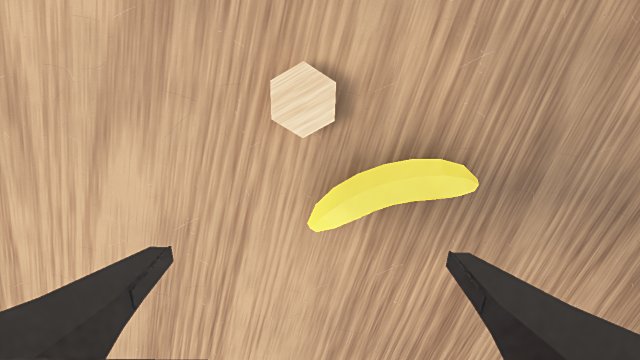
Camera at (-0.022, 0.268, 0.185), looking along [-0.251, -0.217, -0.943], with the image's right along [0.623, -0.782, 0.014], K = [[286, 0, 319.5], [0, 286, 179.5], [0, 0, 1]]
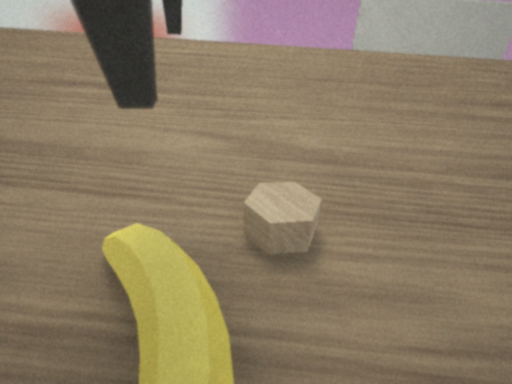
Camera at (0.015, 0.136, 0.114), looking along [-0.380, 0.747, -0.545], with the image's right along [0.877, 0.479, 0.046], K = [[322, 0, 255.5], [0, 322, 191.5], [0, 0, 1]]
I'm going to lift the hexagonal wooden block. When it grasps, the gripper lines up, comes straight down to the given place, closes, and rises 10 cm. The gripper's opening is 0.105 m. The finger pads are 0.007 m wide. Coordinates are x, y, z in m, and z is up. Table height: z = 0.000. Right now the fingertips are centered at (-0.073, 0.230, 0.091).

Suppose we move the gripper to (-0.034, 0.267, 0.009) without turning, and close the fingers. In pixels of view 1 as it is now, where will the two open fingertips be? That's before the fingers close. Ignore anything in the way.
(214, 96) and (392, 101)

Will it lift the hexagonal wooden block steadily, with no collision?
Yes

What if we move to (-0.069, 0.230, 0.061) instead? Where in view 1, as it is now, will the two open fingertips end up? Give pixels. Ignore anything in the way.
(204, 211) and (424, 216)

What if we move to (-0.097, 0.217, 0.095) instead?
(165, 319) and (428, 323)

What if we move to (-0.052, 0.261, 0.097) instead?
(108, 169) and (436, 177)

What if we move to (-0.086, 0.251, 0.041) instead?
(169, 196) and (364, 201)
